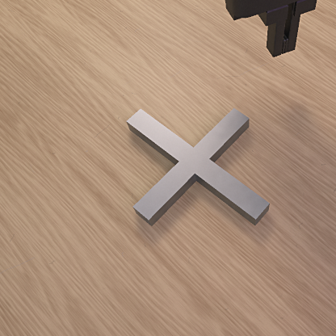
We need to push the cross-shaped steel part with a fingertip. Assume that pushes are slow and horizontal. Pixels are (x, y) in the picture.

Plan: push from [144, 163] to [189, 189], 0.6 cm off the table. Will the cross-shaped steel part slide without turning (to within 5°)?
No.

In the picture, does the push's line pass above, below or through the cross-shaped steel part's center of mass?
Below it

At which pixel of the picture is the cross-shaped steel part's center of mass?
[194, 164]

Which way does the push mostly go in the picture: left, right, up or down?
right
